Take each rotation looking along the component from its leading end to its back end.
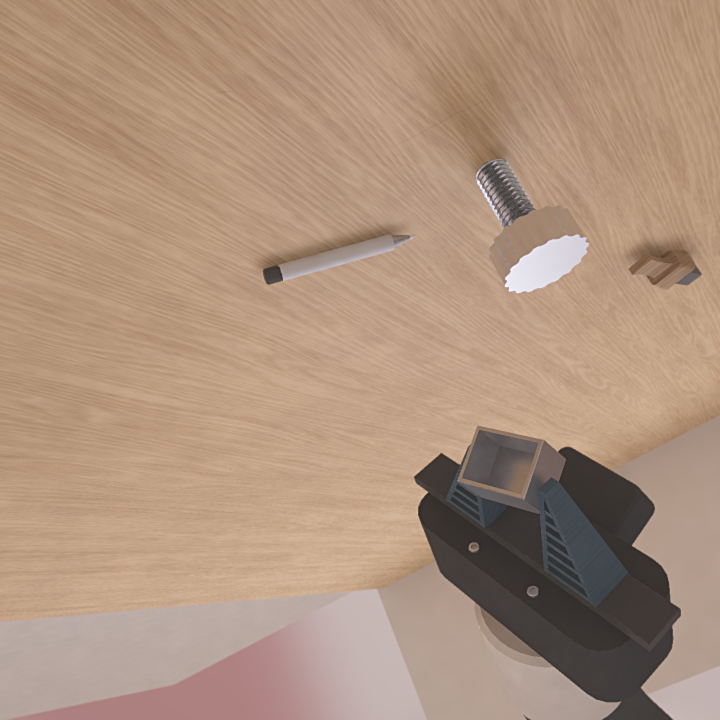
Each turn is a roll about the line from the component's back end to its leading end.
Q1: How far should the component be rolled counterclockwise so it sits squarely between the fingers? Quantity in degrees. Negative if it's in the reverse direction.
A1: -16
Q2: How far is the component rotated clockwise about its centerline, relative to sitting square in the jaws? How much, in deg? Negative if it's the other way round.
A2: -16
